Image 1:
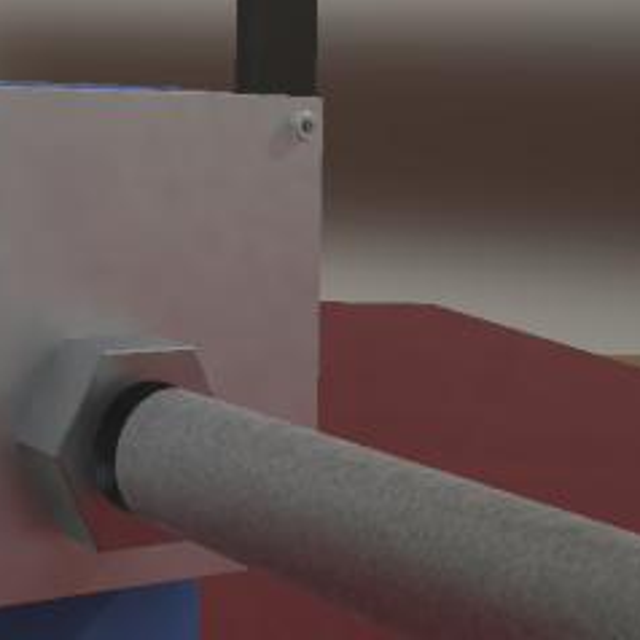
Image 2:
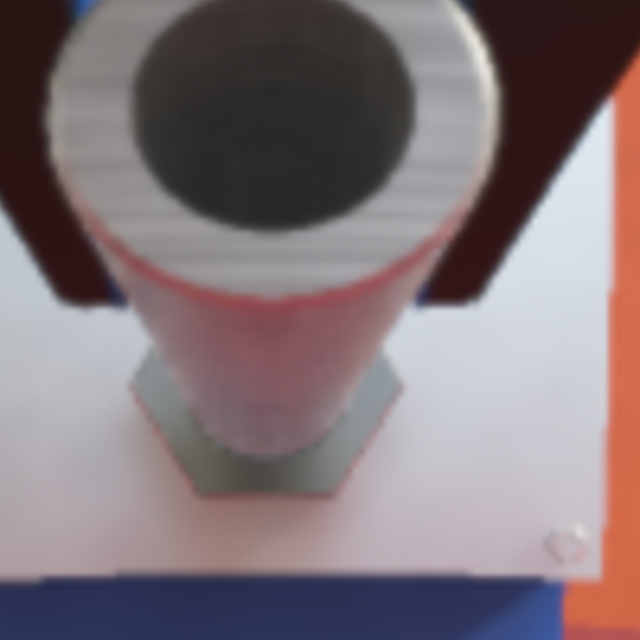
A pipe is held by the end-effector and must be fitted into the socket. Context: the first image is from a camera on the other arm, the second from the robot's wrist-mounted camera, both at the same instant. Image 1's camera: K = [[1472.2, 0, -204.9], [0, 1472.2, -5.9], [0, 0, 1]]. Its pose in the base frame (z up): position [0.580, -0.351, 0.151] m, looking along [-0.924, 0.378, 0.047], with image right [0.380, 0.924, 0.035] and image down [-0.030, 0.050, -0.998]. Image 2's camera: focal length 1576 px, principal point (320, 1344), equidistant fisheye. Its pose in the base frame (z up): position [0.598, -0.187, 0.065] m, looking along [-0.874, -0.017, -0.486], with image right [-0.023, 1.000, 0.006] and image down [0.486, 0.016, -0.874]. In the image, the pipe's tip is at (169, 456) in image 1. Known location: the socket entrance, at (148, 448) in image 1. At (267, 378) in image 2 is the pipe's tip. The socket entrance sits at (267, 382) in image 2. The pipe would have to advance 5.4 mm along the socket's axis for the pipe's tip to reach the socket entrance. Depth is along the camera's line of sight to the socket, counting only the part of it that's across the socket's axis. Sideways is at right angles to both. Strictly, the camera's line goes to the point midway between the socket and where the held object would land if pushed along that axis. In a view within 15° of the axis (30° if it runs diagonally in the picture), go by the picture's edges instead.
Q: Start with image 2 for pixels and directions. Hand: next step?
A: It's lined up and straight, so slide it straight in.
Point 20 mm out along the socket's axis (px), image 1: (231, 480)
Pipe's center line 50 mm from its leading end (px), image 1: (417, 551)
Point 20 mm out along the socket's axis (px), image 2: (267, 366)
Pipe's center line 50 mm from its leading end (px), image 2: (268, 330)
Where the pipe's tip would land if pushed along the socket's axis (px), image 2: (267, 382)
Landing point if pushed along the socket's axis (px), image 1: (148, 448)
